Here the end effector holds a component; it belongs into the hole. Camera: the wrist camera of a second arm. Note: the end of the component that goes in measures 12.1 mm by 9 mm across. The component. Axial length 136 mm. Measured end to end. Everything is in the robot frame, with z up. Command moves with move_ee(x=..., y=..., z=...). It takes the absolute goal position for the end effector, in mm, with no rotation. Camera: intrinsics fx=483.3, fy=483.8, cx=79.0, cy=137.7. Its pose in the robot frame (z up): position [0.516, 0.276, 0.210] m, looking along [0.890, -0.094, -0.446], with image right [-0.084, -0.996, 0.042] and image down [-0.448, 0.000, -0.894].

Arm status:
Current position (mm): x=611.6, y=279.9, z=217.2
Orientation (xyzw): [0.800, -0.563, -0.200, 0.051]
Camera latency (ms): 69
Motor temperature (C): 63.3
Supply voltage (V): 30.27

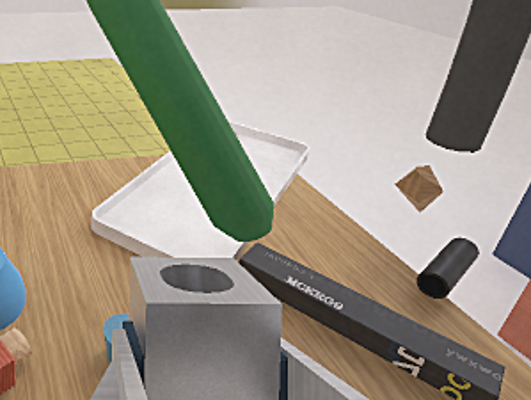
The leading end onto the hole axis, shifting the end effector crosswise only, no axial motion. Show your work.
Now at x=611.6, y=279.9, z=217.2
Move by x=13.1, y=5.3, z=-5.7
x: 611.6 + 13.1 = 624.7
y: 279.9 + 5.3 = 285.2
z: 217.2 - 5.7 = 211.5
=> move_ee(x=624.7, y=285.2, z=211.5)
